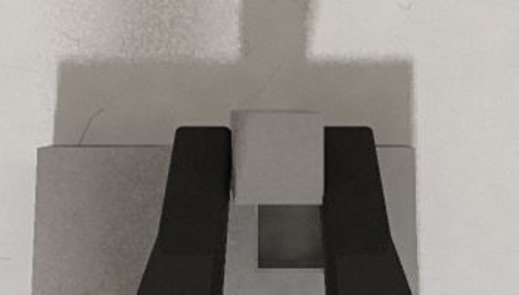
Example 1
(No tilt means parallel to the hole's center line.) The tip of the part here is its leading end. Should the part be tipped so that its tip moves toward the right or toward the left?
Its tip should move toward the right.
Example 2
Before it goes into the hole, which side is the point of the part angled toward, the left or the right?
It's angled toward the left.
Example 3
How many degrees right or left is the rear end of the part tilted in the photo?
4° right.
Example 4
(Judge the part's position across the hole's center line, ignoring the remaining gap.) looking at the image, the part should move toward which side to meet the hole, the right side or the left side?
the right side
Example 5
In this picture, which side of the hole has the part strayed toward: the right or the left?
It has strayed toward the left.
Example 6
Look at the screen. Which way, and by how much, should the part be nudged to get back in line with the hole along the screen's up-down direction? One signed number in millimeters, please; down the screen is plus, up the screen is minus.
+13.8 mm
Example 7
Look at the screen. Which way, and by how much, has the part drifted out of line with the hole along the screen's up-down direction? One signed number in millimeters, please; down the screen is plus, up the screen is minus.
-13.8 mm
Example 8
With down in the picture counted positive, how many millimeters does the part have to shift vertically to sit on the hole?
13.8 mm
